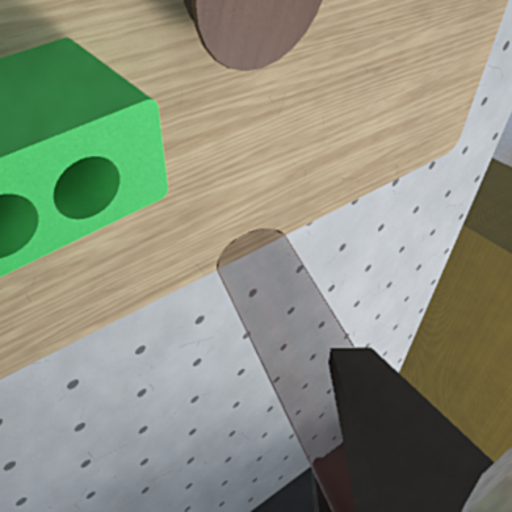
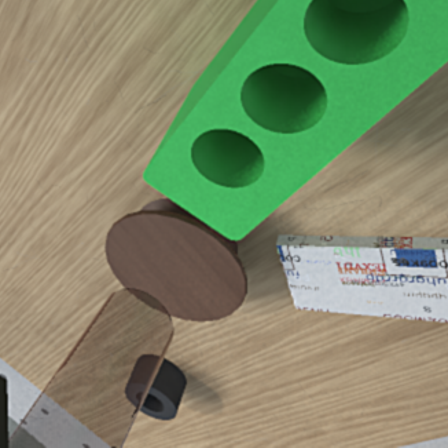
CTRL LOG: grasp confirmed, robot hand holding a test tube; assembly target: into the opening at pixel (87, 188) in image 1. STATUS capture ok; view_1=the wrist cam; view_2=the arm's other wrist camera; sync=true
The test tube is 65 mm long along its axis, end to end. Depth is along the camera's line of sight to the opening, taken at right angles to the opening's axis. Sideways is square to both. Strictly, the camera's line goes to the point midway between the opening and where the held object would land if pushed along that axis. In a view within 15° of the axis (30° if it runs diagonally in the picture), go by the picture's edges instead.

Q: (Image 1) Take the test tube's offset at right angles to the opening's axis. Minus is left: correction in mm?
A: -17 mm
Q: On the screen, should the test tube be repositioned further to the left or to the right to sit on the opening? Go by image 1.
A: It should be repositioned further to the left.
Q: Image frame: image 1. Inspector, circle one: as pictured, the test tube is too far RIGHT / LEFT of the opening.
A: Right
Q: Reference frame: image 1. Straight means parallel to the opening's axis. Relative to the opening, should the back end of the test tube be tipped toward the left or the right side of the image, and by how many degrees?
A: Toward the right side, 16.7 degrees
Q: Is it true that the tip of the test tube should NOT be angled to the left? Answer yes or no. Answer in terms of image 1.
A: no
